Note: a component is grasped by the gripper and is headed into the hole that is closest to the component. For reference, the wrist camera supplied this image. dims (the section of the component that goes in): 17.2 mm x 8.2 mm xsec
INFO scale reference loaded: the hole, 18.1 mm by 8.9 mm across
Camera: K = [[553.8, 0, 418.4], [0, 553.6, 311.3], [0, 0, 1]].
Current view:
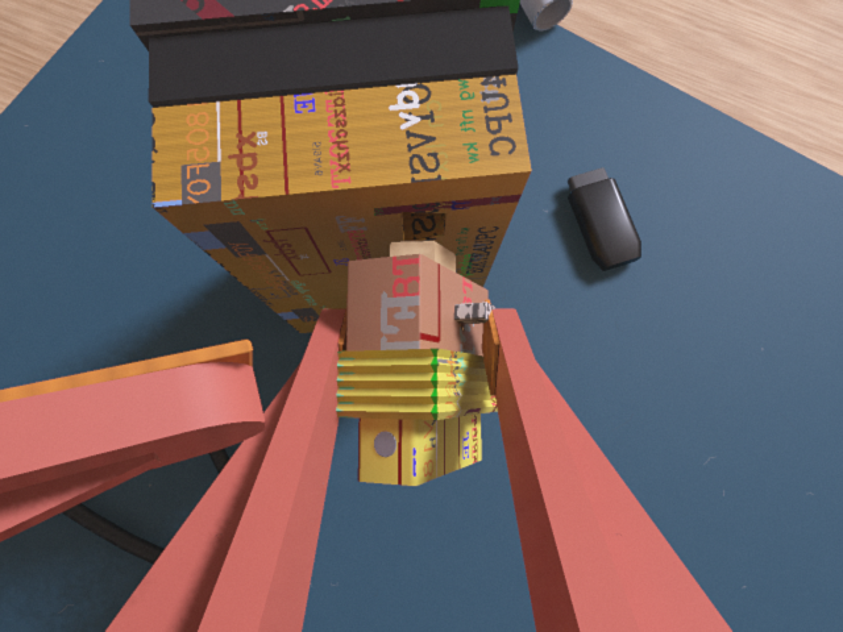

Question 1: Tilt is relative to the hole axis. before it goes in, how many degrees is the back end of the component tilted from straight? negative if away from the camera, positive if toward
-5°
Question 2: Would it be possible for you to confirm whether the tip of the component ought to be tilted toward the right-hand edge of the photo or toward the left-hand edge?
It ought to be tilted toward the left-hand edge.
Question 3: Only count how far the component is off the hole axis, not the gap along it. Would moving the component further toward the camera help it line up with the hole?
No
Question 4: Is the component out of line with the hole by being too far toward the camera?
Yes
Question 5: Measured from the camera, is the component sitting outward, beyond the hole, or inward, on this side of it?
Inward
